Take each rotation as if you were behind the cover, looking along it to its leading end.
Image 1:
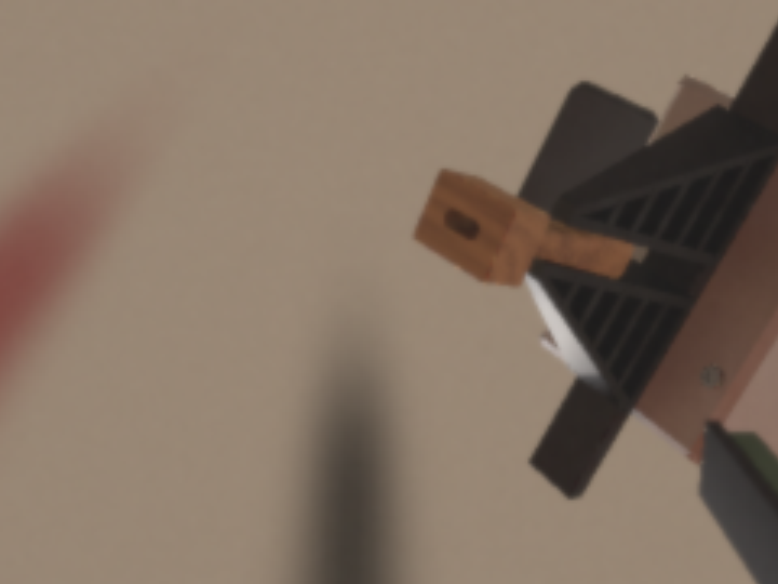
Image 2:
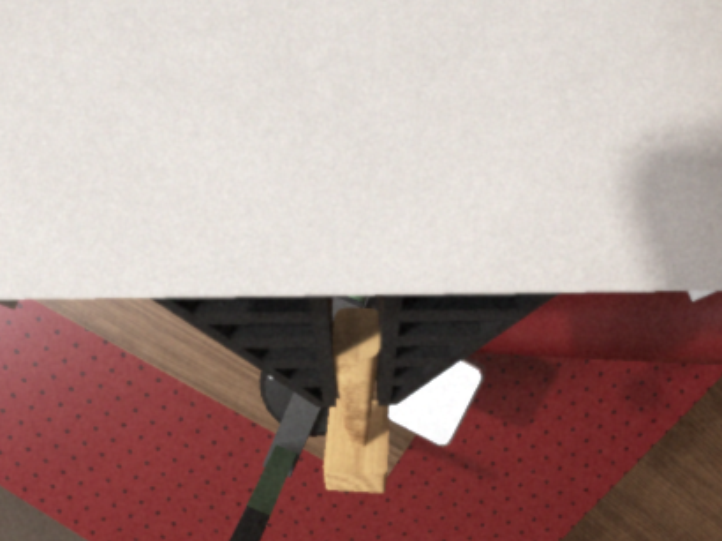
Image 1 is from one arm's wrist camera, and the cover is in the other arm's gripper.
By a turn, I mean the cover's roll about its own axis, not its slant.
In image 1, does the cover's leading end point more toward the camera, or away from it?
Toward
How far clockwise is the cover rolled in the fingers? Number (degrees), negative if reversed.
5
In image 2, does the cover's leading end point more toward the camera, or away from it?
Away
